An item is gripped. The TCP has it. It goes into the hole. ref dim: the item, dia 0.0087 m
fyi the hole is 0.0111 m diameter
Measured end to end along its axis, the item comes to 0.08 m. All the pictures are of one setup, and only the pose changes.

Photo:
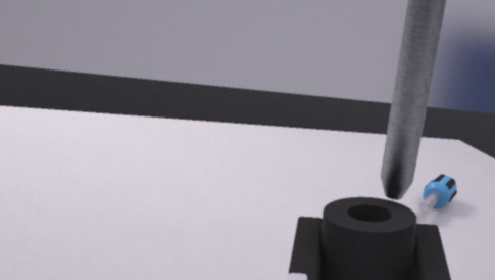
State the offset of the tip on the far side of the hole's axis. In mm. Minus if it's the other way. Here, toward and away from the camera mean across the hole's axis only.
11.5
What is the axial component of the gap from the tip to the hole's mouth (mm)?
0.9

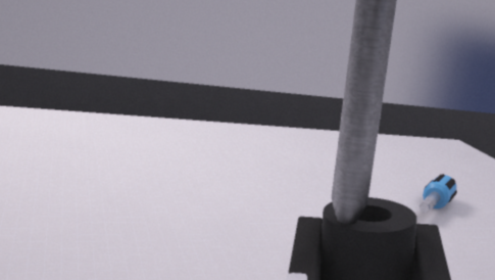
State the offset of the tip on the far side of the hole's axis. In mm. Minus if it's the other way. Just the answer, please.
-6.3
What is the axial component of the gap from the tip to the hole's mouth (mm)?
0.3

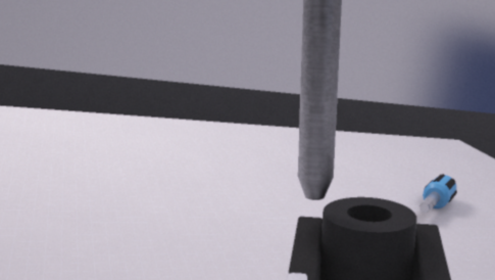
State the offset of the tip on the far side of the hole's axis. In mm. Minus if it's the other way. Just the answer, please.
-1.8
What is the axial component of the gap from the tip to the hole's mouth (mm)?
4.0

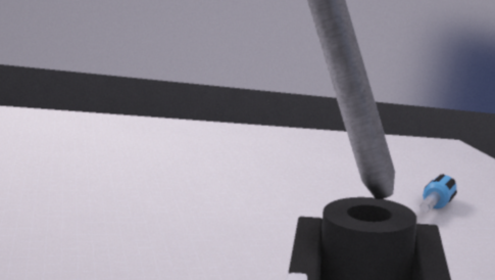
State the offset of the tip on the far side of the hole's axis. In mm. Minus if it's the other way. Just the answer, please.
3.5
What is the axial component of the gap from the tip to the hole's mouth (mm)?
3.5

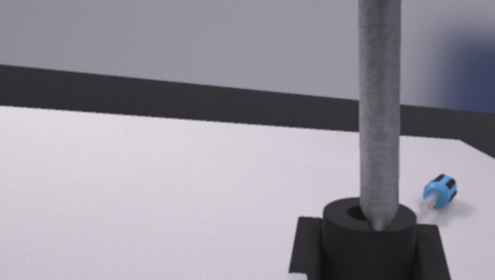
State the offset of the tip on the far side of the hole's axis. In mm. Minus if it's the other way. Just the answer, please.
-10.7
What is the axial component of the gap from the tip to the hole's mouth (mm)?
1.4

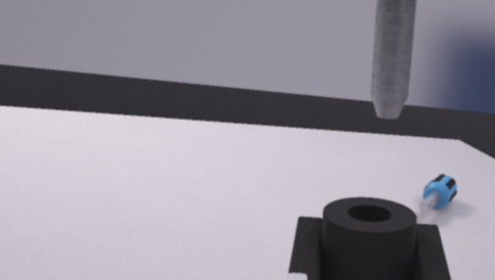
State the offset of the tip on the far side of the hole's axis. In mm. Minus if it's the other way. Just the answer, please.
-1.7
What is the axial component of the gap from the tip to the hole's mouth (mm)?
24.8

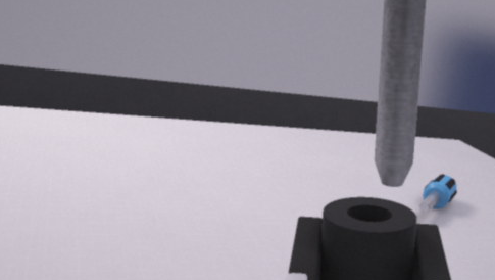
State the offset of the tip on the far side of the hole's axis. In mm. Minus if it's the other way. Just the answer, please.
-9.0
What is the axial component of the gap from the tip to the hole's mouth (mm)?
11.1

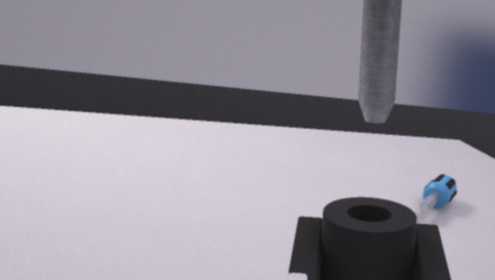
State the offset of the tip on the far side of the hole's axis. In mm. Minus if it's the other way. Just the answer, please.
0.0
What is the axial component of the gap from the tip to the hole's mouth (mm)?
23.2
